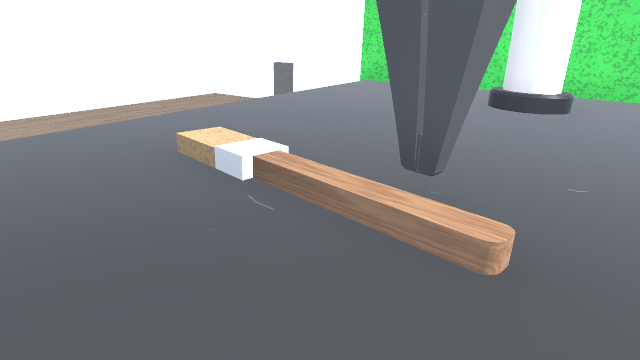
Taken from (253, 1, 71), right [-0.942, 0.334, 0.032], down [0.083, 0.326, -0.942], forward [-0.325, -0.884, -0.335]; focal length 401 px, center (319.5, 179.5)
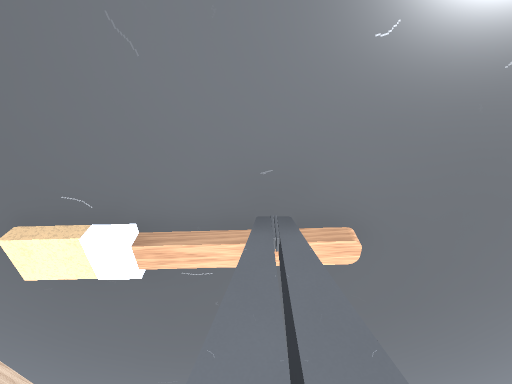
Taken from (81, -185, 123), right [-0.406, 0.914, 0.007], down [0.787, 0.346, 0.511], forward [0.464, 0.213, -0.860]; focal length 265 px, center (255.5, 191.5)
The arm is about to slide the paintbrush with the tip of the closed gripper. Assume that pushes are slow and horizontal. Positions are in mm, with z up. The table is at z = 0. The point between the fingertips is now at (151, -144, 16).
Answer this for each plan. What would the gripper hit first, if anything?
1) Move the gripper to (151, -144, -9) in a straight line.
The table
